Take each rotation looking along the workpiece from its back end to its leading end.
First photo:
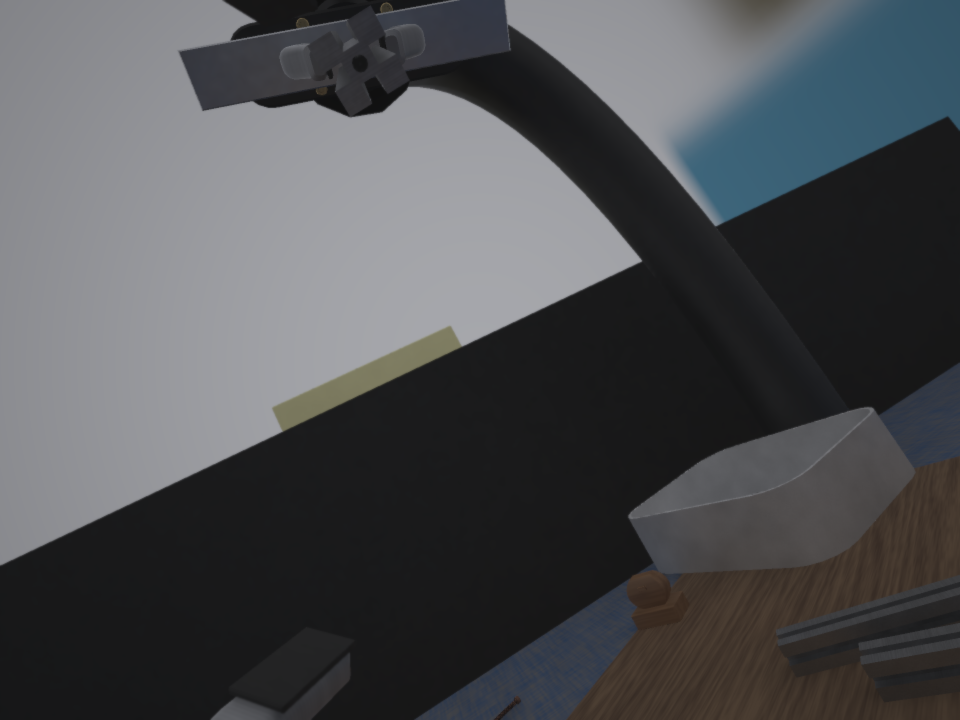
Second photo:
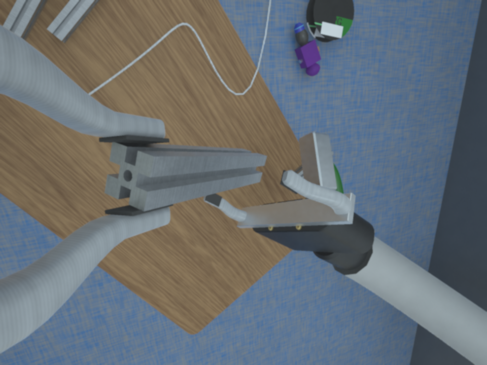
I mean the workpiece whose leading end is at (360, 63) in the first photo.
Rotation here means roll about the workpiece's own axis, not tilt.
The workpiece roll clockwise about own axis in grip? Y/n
yes
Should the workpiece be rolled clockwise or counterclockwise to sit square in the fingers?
counterclockwise
